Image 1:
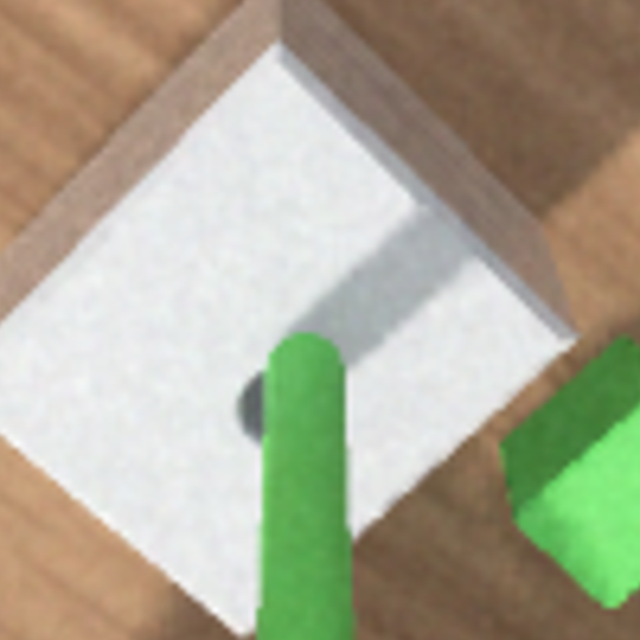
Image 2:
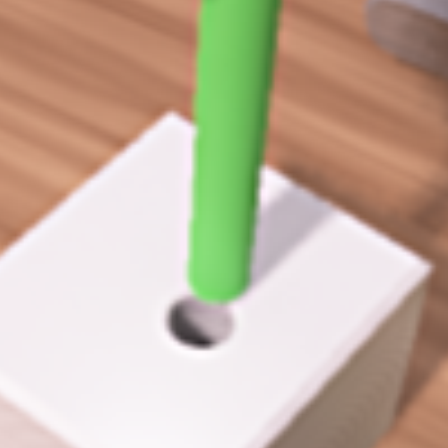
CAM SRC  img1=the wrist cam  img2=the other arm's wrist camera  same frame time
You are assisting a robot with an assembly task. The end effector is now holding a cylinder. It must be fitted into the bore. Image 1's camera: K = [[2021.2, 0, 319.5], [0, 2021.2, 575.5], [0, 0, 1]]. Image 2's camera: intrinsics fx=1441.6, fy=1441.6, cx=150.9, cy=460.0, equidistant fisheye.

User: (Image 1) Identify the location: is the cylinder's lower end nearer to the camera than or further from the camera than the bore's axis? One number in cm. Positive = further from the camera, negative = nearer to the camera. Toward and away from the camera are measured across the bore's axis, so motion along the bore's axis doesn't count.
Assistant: -0.4
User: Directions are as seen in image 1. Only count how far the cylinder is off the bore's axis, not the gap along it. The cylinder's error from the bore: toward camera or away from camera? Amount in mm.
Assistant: Toward camera, 4 mm.
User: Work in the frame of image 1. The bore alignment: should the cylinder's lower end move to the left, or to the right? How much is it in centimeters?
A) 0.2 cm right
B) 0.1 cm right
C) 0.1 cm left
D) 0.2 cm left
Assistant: D
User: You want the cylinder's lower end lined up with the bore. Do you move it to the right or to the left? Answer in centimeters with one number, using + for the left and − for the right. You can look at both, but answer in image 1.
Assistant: 0.2
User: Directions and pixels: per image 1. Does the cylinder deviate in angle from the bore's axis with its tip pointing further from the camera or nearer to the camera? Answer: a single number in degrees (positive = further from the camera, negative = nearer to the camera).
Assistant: -4
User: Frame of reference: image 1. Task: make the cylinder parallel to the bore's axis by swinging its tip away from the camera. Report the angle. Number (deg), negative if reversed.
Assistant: 4
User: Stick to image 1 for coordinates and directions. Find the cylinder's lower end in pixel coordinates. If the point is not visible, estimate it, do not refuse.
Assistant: (305, 363)
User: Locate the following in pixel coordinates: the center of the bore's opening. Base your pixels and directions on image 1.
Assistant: (280, 409)
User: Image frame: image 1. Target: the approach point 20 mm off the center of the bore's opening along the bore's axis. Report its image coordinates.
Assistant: (278, 523)
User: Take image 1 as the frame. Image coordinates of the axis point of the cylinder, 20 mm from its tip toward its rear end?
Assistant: (305, 489)
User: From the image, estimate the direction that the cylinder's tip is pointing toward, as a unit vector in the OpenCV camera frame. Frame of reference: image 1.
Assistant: [-0.01, -0.52, 0.85]
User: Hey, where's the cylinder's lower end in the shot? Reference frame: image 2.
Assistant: (217, 282)
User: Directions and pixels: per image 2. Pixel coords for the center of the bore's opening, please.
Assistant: (201, 318)
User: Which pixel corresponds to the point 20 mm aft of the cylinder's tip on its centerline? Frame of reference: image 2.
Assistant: (229, 141)
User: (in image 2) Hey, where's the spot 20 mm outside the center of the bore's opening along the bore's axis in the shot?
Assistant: (210, 168)
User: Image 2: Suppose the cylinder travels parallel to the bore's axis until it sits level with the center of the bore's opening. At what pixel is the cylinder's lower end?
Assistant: (217, 284)
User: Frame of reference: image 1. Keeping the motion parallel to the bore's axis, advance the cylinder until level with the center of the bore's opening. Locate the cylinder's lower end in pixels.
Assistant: (305, 362)
